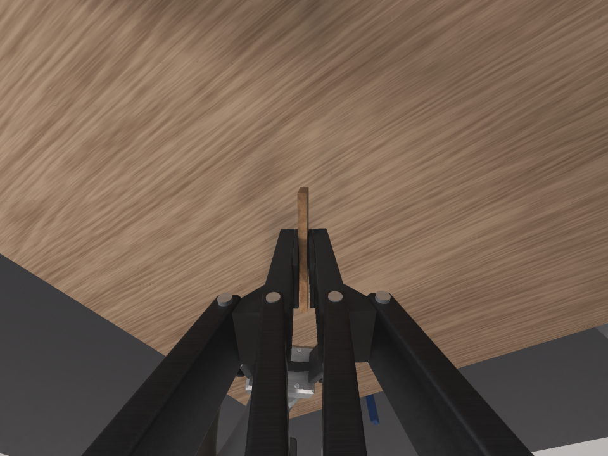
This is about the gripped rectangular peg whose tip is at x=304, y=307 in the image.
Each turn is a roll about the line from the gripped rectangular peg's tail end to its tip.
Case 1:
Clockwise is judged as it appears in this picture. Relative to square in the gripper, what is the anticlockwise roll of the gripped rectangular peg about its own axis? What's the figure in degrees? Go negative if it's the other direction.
-9
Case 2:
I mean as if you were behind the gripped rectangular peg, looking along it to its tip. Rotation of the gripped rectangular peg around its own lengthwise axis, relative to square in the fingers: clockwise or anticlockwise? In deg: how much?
Clockwise, 9 degrees
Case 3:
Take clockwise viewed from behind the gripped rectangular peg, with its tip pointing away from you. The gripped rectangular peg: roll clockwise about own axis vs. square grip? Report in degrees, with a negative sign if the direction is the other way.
9
